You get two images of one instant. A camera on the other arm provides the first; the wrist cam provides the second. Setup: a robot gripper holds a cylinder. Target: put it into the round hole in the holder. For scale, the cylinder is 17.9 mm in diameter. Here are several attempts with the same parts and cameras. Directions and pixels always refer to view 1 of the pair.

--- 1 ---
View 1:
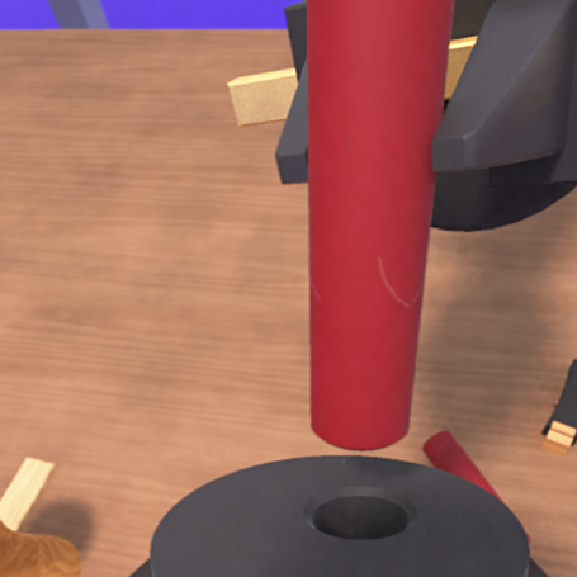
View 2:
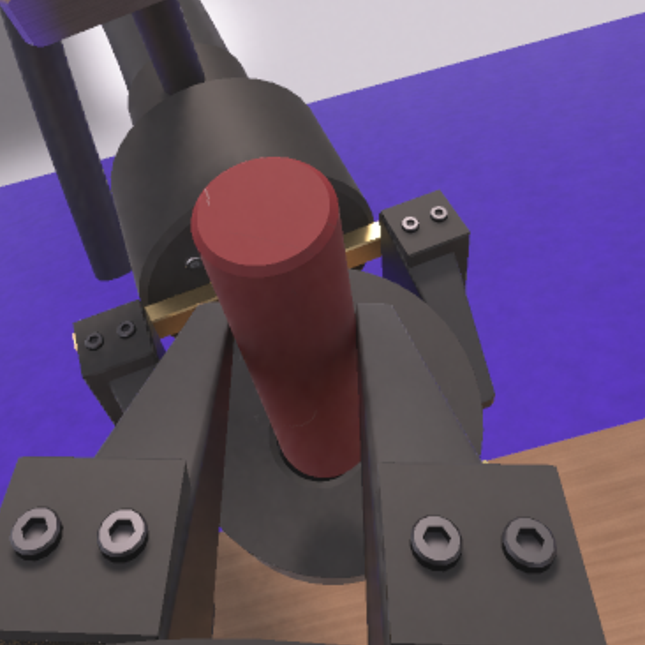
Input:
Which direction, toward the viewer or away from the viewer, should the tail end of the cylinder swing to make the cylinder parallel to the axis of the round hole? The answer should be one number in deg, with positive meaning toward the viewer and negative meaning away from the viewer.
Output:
-11
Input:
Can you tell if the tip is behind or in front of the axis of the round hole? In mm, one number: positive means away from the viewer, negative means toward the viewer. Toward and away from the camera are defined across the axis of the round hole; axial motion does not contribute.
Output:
2.8
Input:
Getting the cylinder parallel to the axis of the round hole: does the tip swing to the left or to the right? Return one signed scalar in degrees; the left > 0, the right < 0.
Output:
-2
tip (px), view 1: [359, 427]
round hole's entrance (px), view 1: [359, 510]

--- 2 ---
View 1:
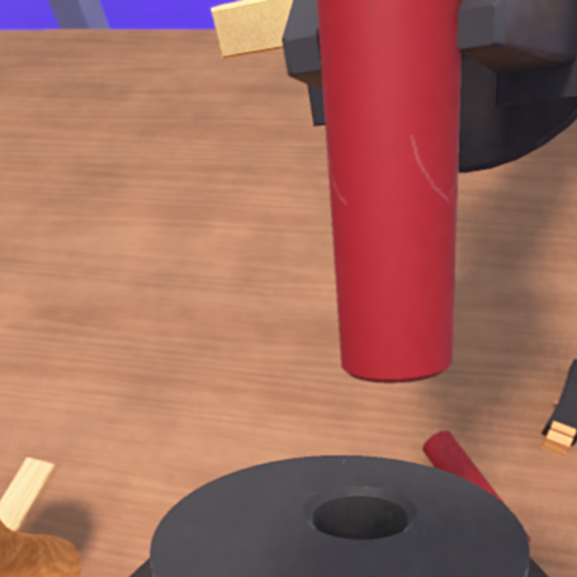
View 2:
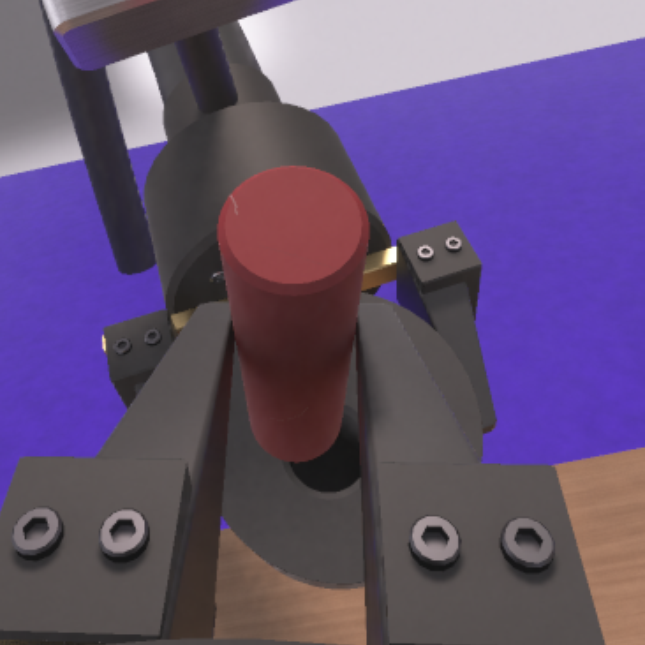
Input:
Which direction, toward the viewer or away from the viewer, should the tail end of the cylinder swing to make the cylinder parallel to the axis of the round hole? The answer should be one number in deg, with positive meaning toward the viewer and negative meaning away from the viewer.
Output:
-4
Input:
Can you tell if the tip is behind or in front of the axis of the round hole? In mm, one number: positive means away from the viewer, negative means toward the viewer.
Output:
-2.5
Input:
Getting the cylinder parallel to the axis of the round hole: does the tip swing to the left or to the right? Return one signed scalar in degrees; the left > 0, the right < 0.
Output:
3
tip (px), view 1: [396, 367]
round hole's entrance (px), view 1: [359, 510]

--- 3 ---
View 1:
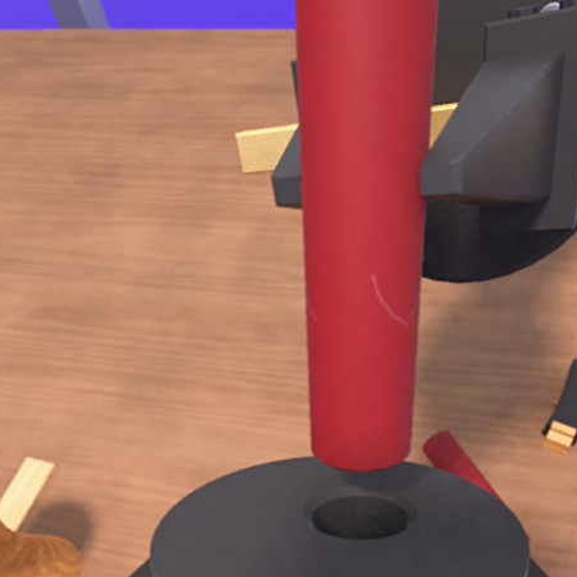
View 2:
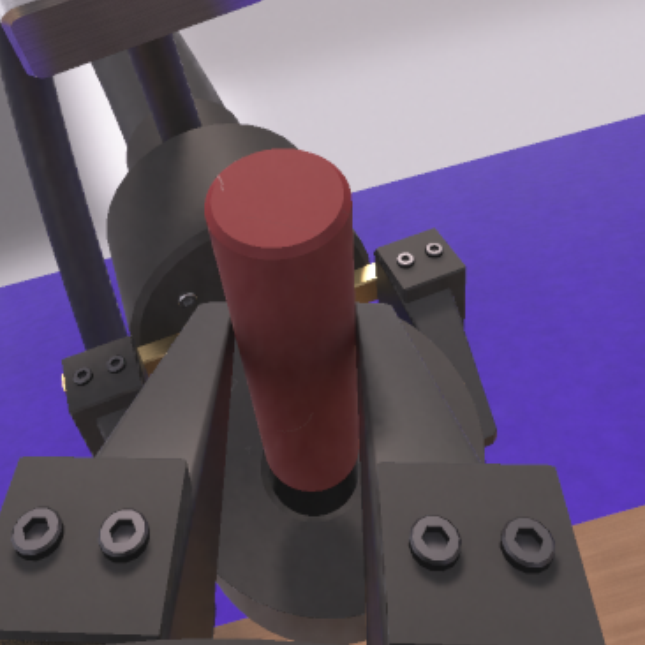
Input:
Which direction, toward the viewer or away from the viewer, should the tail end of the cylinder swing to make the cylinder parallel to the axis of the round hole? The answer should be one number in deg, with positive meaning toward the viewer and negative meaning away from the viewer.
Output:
-5
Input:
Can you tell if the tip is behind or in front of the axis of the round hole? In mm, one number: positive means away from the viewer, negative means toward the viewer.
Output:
-0.1
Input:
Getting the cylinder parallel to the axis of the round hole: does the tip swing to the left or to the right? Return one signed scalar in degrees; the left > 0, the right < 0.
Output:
0
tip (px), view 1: [360, 451]
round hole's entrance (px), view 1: [359, 510]

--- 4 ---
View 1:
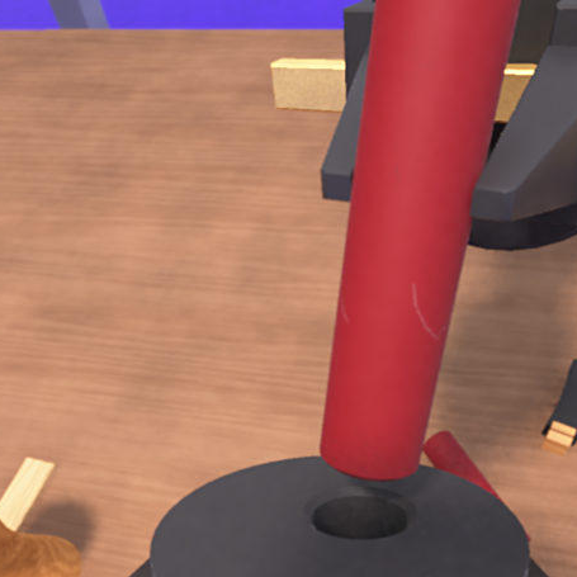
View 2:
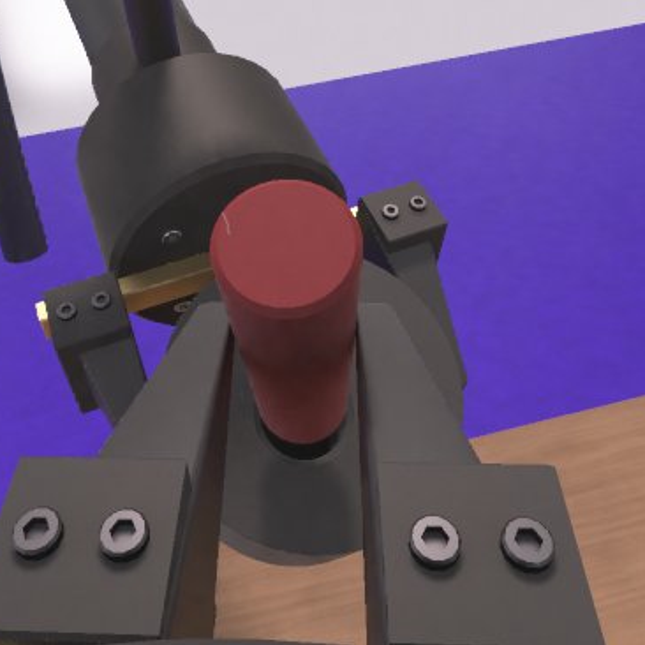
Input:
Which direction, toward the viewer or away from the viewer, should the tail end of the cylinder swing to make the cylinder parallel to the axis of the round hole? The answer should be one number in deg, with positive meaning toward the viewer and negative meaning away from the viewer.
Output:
-3
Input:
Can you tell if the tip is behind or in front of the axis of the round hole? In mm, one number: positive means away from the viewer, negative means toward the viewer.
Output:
-1.0
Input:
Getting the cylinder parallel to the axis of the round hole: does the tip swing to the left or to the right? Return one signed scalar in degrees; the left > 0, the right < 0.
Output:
-8
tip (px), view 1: [368, 459]
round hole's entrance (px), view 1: [359, 510]

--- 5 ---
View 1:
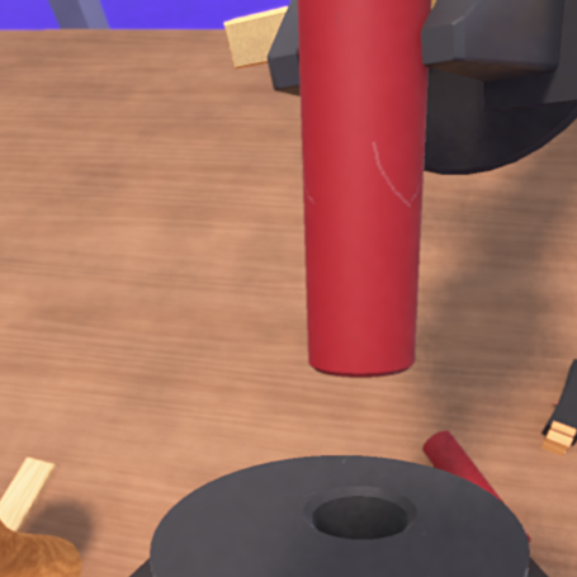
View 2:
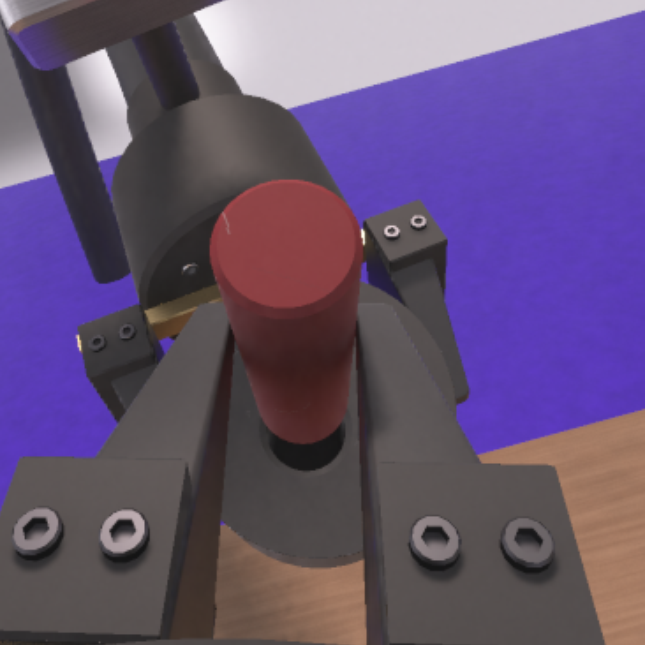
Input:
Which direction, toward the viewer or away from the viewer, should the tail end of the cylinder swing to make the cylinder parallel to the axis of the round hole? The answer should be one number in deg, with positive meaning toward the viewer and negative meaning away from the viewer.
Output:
0
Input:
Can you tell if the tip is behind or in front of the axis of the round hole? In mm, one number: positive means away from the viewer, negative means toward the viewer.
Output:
0.0
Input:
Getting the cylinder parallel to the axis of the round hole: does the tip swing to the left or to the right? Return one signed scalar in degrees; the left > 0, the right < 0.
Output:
0
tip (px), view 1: [361, 366]
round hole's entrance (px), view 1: [359, 510]

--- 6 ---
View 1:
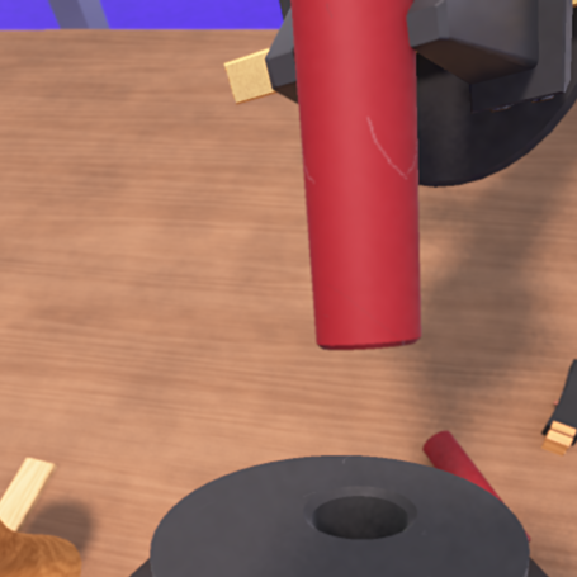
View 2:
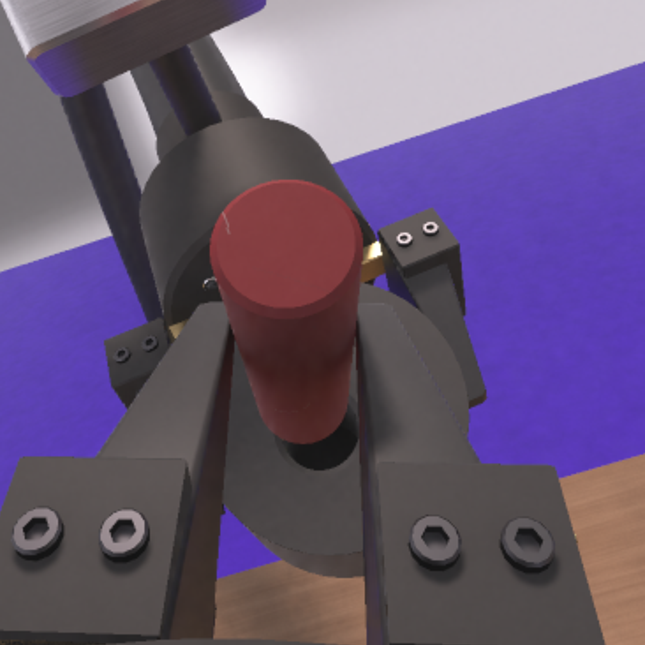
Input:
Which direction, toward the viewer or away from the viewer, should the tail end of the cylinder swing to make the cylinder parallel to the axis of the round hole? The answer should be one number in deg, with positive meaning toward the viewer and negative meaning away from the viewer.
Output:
6
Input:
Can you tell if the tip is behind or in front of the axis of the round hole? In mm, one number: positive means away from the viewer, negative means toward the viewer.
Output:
2.5
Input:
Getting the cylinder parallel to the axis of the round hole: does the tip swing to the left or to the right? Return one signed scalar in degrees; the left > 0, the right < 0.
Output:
3
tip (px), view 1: [368, 345]
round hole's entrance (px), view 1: [359, 510]
